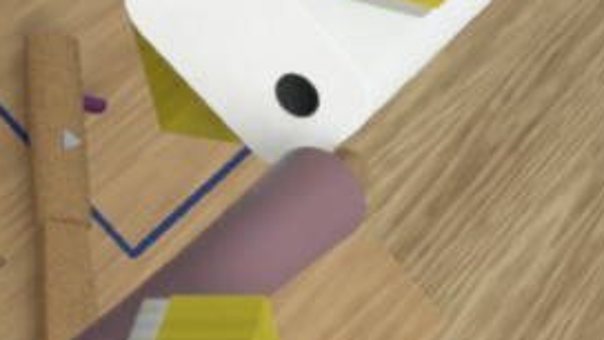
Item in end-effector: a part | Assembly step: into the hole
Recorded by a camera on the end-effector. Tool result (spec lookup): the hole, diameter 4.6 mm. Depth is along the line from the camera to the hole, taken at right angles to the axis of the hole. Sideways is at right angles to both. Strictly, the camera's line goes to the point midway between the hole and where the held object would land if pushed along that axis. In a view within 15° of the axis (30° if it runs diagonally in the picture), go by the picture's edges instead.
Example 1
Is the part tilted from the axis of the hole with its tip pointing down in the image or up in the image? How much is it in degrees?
Down, 3 degrees
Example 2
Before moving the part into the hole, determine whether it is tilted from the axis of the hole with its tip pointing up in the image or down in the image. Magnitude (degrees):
Down, 3 degrees
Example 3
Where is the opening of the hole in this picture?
(297, 95)
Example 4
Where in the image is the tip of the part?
(350, 167)
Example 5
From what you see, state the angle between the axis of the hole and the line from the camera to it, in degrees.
37 degrees
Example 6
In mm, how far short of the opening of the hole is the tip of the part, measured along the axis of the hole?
1 mm
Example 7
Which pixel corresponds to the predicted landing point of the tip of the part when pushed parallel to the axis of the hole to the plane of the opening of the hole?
(356, 161)
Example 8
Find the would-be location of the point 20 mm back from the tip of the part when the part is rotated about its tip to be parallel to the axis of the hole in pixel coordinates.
(251, 266)
